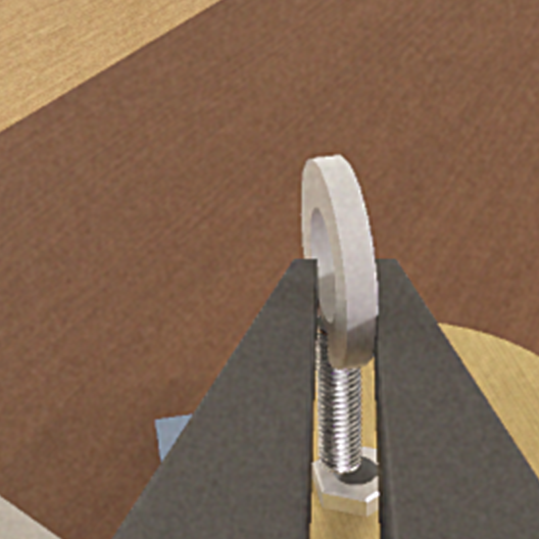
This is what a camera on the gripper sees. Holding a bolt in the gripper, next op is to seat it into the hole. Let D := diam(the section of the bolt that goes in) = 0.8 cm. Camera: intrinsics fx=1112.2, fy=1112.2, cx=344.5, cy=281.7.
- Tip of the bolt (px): (340, 460)
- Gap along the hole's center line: 2.2 mm
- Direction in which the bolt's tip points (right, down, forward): [0.01, 0.86, 0.52]
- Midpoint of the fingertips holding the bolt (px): (344, 276)

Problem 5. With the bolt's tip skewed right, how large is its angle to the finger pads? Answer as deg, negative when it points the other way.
1
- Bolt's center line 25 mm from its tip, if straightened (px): (340, 345)
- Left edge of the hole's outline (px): (332, 470)
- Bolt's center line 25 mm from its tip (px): (338, 345)
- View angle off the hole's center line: 49°

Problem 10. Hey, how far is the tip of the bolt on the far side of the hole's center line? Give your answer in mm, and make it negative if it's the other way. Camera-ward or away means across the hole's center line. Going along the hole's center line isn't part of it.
0.2
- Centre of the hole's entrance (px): (355, 470)
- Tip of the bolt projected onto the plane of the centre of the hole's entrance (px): (340, 469)
